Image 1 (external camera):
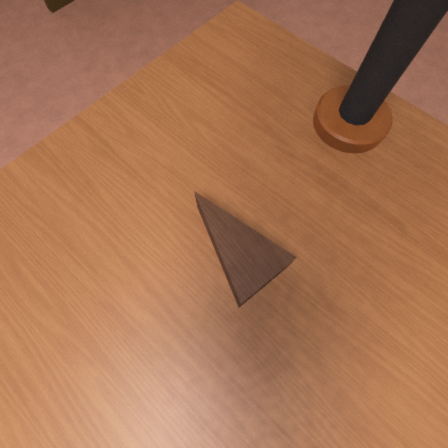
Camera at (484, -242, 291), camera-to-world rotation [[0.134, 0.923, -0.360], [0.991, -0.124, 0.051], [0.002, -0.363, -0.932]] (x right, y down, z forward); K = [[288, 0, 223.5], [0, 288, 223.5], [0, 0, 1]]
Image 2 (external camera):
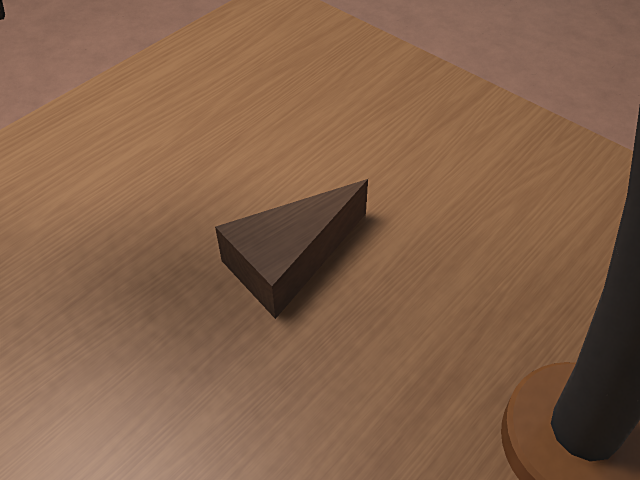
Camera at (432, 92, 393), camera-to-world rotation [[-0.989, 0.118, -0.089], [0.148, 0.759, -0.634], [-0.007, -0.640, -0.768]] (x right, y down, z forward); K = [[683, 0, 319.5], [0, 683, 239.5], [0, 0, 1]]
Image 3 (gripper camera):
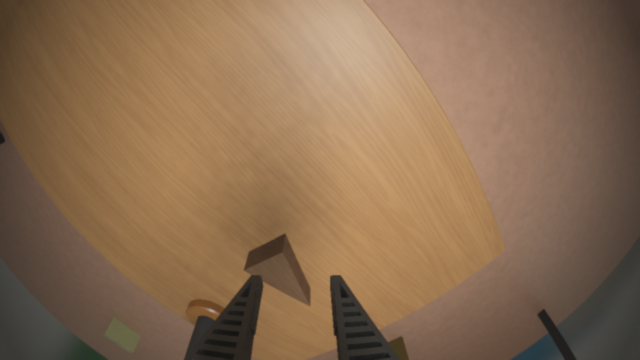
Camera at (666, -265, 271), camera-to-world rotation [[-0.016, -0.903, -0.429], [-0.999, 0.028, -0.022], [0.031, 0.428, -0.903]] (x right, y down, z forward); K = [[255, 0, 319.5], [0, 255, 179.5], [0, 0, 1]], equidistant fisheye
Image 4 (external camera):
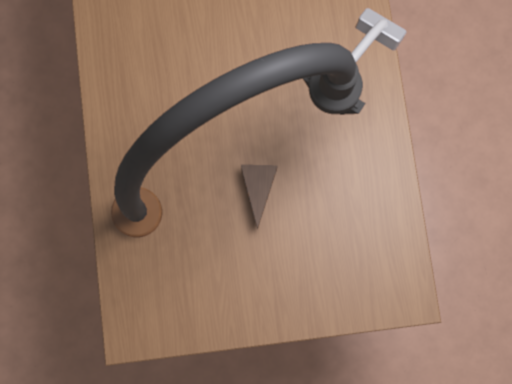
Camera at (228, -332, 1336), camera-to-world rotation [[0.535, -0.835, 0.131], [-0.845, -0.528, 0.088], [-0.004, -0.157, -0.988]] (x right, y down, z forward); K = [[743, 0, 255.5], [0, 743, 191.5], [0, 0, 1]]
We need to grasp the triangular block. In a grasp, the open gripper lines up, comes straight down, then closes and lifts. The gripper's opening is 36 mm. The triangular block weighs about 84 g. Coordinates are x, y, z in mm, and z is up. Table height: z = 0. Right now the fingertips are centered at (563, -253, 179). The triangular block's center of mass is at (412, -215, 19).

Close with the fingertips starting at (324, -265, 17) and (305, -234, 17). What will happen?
The fingers miss it, and close on air.
